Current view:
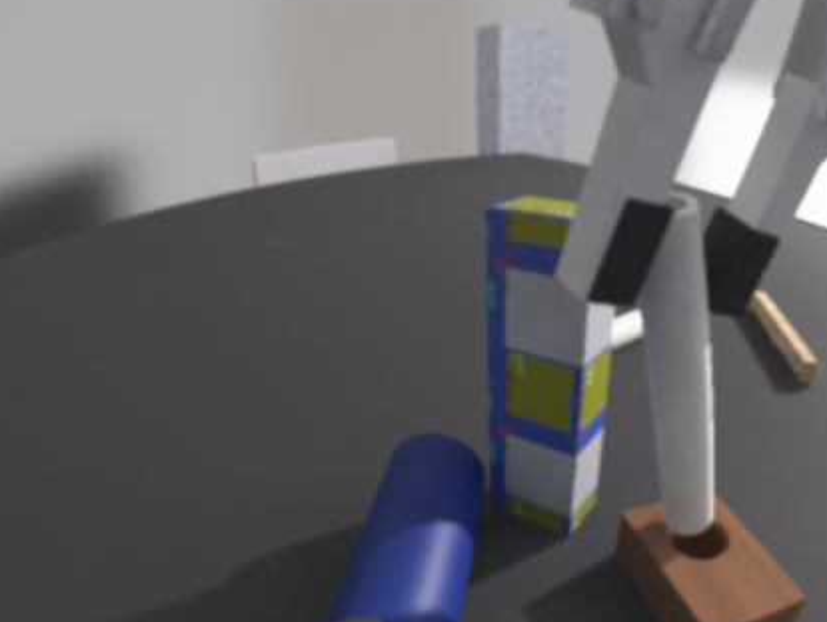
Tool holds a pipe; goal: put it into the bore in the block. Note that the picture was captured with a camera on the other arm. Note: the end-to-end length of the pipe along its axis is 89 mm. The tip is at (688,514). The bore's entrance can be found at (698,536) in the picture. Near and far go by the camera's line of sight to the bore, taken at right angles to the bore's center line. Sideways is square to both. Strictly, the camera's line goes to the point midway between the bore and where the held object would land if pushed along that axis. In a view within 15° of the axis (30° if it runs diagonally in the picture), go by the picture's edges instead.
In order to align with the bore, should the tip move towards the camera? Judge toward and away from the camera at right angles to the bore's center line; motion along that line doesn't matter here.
Yes
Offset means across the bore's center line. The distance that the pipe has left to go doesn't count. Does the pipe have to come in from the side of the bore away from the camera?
Yes
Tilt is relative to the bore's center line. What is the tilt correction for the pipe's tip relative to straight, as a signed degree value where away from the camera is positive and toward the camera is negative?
-13°
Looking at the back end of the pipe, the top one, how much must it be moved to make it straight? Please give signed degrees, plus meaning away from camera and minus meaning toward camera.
+13°
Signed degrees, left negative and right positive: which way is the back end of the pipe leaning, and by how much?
-10°
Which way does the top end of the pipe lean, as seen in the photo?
Left
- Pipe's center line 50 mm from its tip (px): (679,371)
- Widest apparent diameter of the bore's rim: 56 px
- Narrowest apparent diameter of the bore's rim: 37 px
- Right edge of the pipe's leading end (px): (712,518)
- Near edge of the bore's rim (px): (693,555)
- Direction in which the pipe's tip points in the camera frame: [0.25, 0.73, 0.64]
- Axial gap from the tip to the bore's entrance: 3.5 mm
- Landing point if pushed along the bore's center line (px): (685,524)
